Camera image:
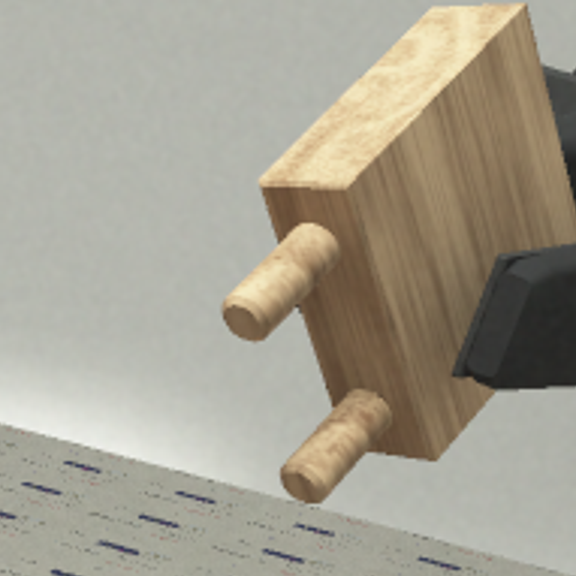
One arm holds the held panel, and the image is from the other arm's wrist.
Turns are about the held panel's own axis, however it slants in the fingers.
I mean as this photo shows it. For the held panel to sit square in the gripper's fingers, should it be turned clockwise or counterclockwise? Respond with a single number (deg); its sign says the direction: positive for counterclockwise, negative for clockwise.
-20
